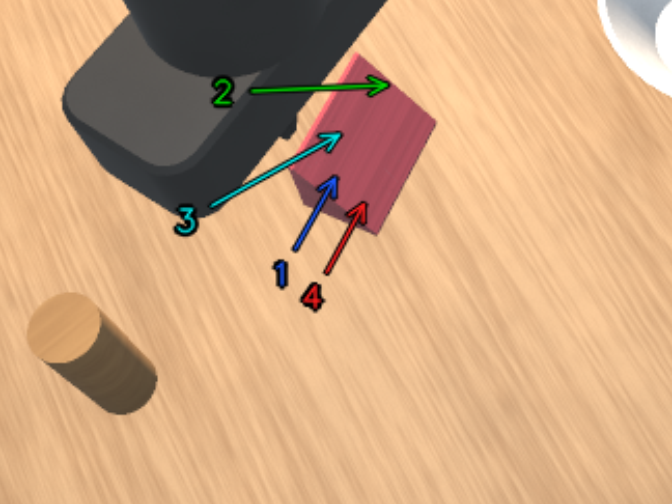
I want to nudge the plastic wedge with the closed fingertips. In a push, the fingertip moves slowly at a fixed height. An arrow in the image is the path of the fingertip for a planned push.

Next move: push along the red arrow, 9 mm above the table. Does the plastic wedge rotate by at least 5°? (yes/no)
yes
